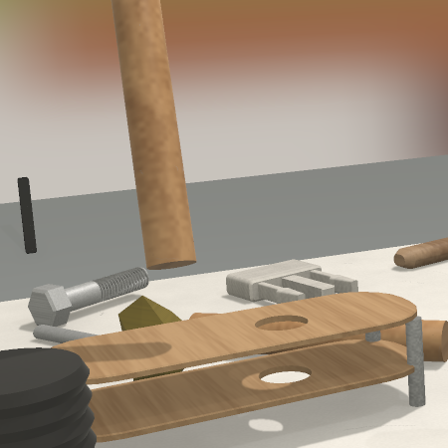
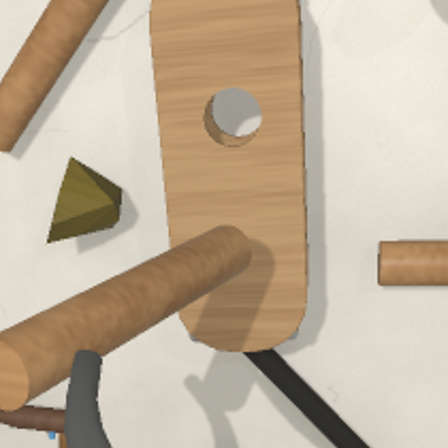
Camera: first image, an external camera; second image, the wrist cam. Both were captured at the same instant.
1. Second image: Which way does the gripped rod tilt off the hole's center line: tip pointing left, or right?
right
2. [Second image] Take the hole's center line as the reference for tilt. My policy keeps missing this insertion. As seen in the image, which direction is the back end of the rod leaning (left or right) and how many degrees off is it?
Left, 20 degrees
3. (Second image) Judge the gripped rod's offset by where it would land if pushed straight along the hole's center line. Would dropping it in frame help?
No
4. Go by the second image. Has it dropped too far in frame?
Yes
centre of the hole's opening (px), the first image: [281, 322]
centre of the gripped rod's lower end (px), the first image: [171, 265]
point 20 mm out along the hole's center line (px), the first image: [276, 257]
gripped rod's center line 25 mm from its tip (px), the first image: [160, 179]
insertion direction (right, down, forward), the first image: [0.05, 0.98, 0.18]
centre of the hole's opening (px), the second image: [232, 117]
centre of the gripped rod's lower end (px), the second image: [227, 250]
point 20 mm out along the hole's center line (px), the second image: [224, 129]
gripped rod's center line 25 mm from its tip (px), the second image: [182, 275]
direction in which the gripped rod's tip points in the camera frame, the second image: [0.52, -0.35, 0.78]
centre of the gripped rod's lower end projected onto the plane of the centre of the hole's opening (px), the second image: [236, 228]
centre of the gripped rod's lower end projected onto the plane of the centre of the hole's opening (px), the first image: [178, 340]
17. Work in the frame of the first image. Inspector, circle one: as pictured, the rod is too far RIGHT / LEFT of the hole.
Left
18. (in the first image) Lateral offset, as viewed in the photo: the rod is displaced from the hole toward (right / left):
Left
